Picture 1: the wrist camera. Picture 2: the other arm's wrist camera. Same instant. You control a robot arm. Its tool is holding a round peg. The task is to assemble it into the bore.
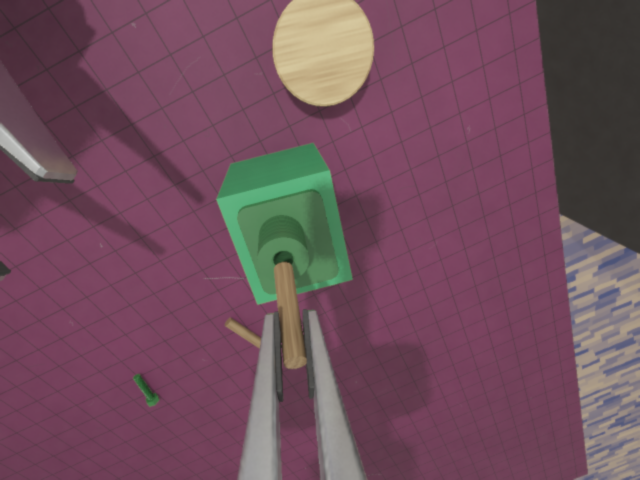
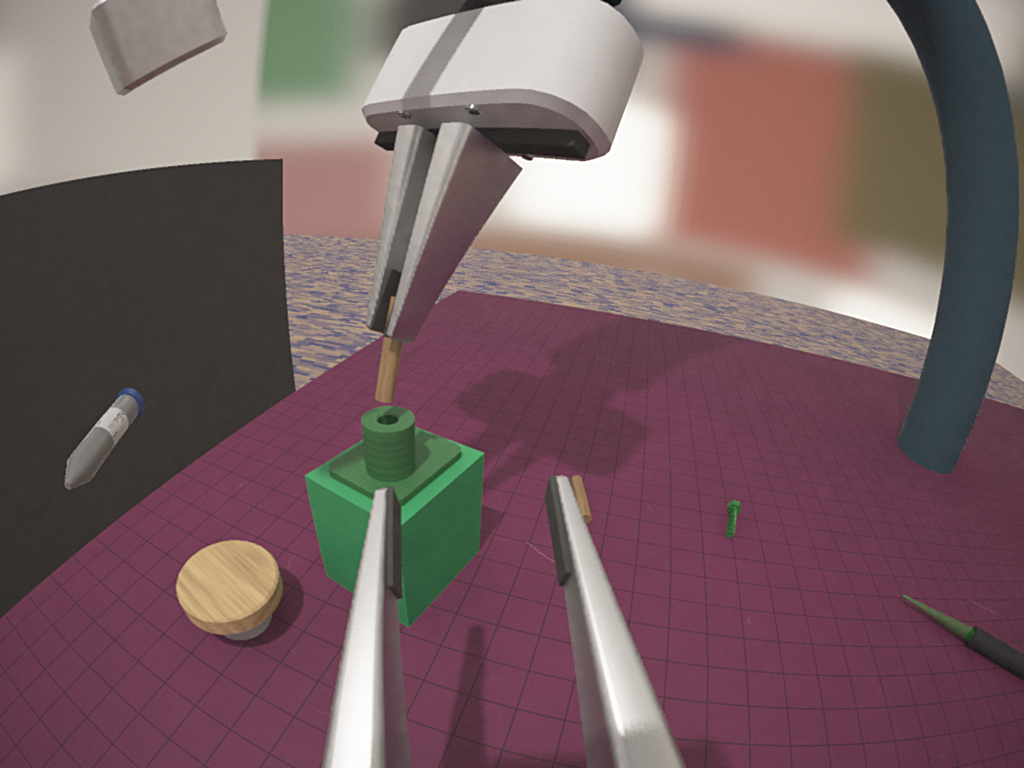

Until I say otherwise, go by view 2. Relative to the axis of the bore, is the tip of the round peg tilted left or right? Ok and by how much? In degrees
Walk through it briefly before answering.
Tip at (384, 399)
20 mm back along its center line: (392, 344)
If it were straight, that would be at (382, 347)
The difference has a component of 10.5 px right
At about 2.88 px/mm, that's 10.5 / 2.88 = 3.6 mm
Its rear end leans asin(3.6 / 20) = 10° that way, so its tip points left
Answer: 10° left

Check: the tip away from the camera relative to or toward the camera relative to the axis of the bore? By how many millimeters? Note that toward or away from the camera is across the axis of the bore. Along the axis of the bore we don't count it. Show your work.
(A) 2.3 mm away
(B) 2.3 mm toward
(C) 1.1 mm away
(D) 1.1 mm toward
View 2: tip at (384, 399), bore at (387, 418)
View 1: tip at (283, 269), bore at (283, 260)
Let g be the gap along the axis, d the offset away from view 2's camera, and s the offset to the right in view 2
s ≈ -1.0 mm
In view 2 it looks 6.8 mm out along the axis: 0.87 g + 0.49 d = 6.8
In view 1 it looks -0.3 mm across the axis (right is positive): 0.81 d - 0.58 s = -0.3
Solving: g = 8.4 mm, d = -1.1 mm
Answer: D

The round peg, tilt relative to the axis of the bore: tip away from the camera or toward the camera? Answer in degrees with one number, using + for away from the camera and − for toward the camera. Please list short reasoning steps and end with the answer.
If it were straight, the round peg would be seen about 63° from end-on
It's seen about 74° from end-on
Its rear end leans 74 - 63 = 11° away from the camera, so its tip points toward the camera
Answer: -11
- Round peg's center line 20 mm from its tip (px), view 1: (289, 314)
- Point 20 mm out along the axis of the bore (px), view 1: (285, 291)
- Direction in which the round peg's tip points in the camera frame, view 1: [-0.17, -0.66, 0.73]
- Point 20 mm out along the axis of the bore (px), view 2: (385, 368)
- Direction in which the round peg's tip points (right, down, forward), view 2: [-0.21, 0.96, 0.20]
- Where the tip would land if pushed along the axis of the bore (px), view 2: (385, 420)
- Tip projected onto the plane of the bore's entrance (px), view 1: (282, 257)
